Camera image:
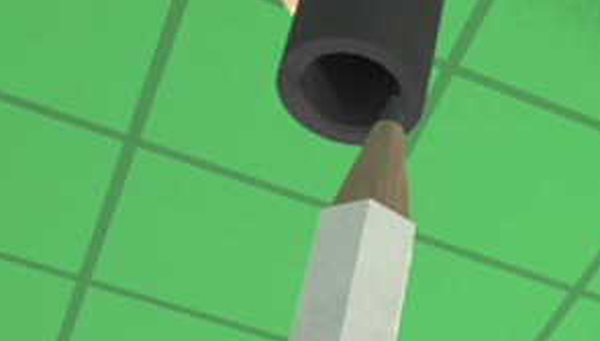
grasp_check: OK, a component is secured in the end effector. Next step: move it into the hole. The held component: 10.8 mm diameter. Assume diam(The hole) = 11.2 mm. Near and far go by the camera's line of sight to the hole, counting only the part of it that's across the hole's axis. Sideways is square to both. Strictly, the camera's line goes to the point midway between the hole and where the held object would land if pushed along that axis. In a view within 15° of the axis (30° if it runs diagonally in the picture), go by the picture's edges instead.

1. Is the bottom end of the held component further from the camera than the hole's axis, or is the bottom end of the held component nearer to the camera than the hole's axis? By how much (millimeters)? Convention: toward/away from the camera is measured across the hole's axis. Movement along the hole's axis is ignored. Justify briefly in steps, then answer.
Leading end at (395, 99), hole at (350, 93)
Gap along the axis ≈ 1.5 mm
Pushed straight in, it lands at (397, 90)
Its miss has a component of 14.6 px nearer to the camera
Scale that way ≈ 6.47 px/mm
Offset = 14.6 / 6.47 = 2.3 mm
Final answer: nearer, 2.3 mm
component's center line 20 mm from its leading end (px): (367, 231)
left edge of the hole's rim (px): (299, 81)
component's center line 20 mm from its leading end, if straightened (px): (367, 231)
